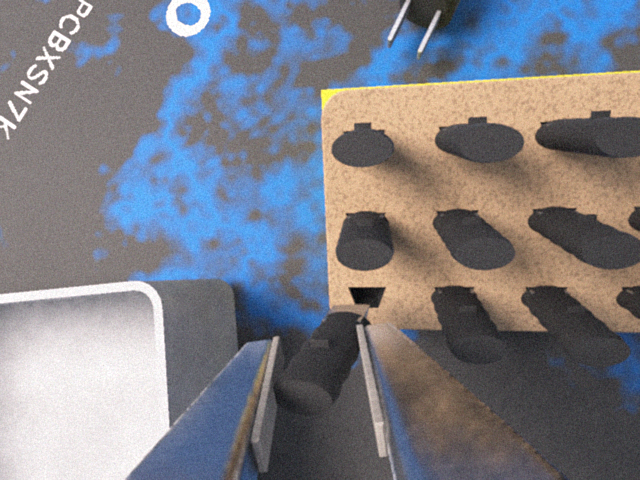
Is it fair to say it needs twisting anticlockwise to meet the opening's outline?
No
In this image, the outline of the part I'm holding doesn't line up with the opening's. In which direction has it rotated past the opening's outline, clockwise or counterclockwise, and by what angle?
Counterclockwise, 6°.
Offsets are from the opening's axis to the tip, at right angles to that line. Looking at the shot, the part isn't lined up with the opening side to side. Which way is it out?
Left
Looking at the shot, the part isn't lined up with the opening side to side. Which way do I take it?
Right
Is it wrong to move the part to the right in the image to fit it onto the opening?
No
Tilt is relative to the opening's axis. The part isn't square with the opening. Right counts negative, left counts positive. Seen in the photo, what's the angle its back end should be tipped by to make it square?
-13°
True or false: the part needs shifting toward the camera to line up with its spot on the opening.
False
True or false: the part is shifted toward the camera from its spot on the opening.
True
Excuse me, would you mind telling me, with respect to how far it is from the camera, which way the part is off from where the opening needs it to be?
Too near the camera
